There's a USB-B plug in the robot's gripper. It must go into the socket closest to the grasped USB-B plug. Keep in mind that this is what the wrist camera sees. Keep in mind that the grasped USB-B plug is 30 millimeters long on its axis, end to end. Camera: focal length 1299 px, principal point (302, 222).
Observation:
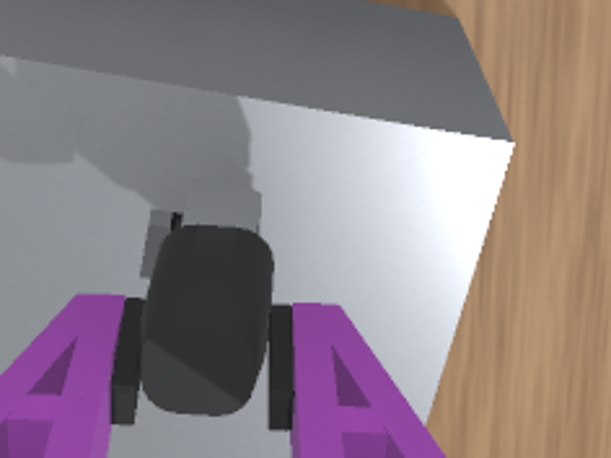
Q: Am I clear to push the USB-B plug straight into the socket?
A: Not yet. Tilt the USB-B plug's rear end 5° to the right, pivoting on its tip. Turn it 8° clockwise, as seen from its rear end. Shift the USB-B plug 4.6 mm to the left and 5.5 mm further from the camera. Then slide it straight in.
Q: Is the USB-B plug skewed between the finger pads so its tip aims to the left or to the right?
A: Right
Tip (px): (226, 213)
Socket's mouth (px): (181, 249)
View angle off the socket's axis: 30°
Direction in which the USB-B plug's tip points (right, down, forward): [0.03, -0.47, 0.88]
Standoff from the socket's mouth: 1.6 mm
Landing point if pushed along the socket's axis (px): (226, 206)
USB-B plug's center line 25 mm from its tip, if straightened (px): (226, 348)
